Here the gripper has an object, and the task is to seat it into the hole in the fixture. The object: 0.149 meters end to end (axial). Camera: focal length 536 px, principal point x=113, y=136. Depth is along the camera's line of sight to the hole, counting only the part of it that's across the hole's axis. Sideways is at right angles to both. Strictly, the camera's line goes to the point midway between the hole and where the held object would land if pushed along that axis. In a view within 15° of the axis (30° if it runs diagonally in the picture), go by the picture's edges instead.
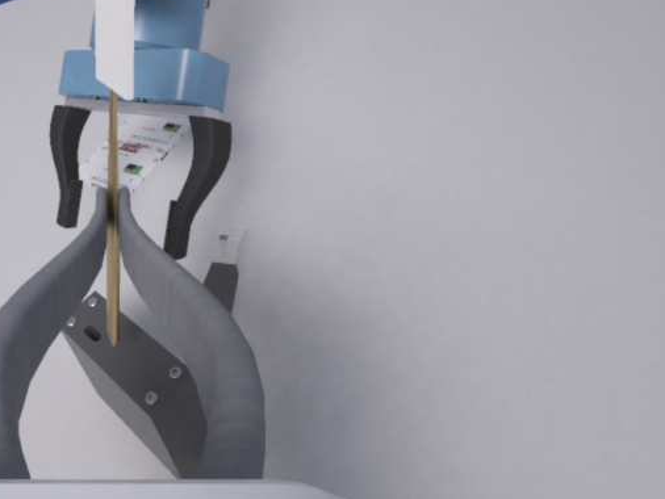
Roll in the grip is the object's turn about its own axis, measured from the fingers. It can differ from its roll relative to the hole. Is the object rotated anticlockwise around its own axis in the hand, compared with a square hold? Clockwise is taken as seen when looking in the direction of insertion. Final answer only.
Yes

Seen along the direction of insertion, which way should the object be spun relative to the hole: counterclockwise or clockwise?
It should be spun counterclockwise.

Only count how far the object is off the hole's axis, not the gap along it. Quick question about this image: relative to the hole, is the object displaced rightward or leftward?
It's displaced rightward.

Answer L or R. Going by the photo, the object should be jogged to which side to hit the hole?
L

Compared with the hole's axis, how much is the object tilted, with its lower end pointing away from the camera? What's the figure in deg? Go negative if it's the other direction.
-6

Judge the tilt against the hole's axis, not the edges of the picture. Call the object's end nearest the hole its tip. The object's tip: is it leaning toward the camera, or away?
toward

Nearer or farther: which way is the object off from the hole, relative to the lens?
Nearer

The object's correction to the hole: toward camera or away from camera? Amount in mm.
Away from camera, 21.2 mm.

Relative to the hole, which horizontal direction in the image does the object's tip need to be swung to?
Right

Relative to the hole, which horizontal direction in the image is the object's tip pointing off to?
Left
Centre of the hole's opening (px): x=92, y=333
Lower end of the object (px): x=113, y=341
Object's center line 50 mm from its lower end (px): x=113, y=236
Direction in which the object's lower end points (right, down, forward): [0.00, 0.94, 0.35]
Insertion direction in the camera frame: [0.30, 0.79, 0.53]
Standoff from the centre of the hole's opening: 14.3 mm
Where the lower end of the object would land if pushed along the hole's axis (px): x=123, y=361
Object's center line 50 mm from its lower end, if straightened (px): x=72, y=261
